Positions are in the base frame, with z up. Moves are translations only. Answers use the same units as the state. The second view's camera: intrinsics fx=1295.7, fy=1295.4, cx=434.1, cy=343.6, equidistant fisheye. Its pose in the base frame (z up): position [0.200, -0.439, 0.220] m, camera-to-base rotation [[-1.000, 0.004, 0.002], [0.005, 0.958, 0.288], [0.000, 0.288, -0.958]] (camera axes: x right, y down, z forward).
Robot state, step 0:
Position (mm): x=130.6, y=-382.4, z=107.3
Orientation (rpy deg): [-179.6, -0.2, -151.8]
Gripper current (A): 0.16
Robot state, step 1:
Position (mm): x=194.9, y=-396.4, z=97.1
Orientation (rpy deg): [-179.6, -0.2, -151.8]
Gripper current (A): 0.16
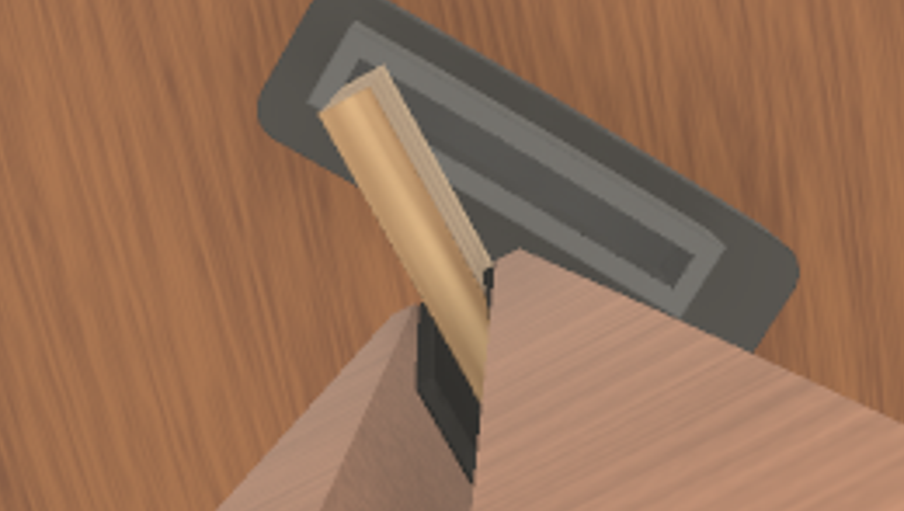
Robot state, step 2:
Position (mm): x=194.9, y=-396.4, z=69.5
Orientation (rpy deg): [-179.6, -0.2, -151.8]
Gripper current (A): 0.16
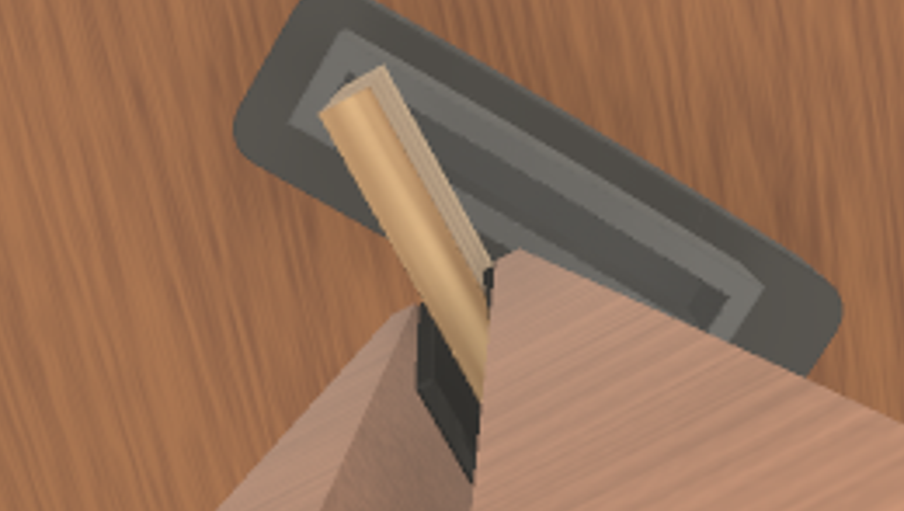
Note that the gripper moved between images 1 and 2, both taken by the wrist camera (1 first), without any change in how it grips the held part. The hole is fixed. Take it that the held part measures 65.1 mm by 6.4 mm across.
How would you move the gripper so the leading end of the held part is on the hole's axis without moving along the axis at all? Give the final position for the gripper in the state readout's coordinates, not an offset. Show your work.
Now at x=194.9, y=-396.4, z=69.5
Move by x=-8.6, y=-9.0, z=0.0
x: 194.9 - 8.6 = 186.3
y: -396.4 - 9.0 = -405.4
z: 69.5 + 0.0 = 69.5
Answer: x=186.3, y=-405.4, z=69.5
